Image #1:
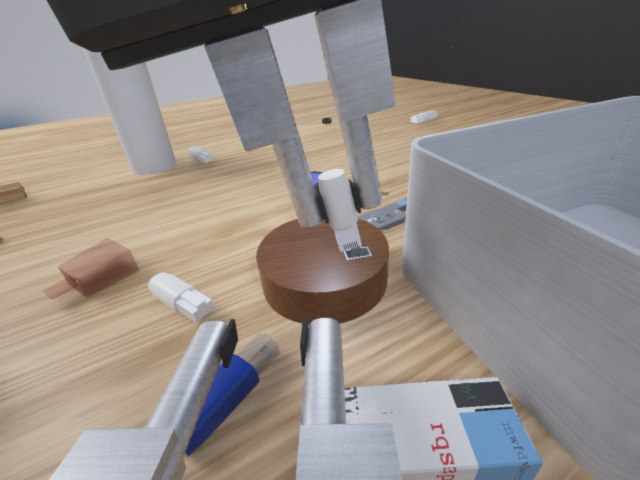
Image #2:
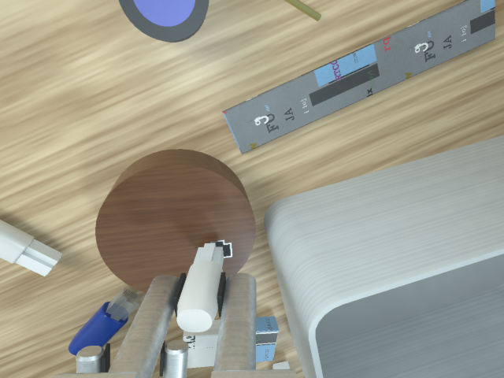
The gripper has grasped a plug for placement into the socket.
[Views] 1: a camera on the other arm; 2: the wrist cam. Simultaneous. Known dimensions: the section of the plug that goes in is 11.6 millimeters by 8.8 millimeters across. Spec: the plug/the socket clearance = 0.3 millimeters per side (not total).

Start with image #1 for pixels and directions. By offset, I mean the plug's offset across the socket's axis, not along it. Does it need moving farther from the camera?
No.
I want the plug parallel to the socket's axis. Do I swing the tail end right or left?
Right
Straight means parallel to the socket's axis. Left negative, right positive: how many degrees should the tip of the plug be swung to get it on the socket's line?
-10.9°
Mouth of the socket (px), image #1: [357, 252]
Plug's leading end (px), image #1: [350, 245]
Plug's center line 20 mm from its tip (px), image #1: [341, 214]
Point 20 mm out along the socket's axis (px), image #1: [357, 221]
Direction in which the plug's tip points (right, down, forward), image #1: [0.25, 0.83, 0.50]
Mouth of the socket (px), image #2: [218, 251]
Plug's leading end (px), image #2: [211, 252]
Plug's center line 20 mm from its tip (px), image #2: [204, 279]
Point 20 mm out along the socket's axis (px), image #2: [221, 278]
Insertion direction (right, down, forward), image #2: [-0.18, -0.41, 0.89]
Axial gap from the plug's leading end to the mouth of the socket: 3.7 mm
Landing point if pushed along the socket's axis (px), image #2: [210, 248]
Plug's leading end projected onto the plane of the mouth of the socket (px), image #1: [350, 251]
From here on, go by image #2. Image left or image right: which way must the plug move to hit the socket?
Image right
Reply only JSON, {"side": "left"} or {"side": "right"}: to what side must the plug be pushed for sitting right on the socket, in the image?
{"side": "right"}
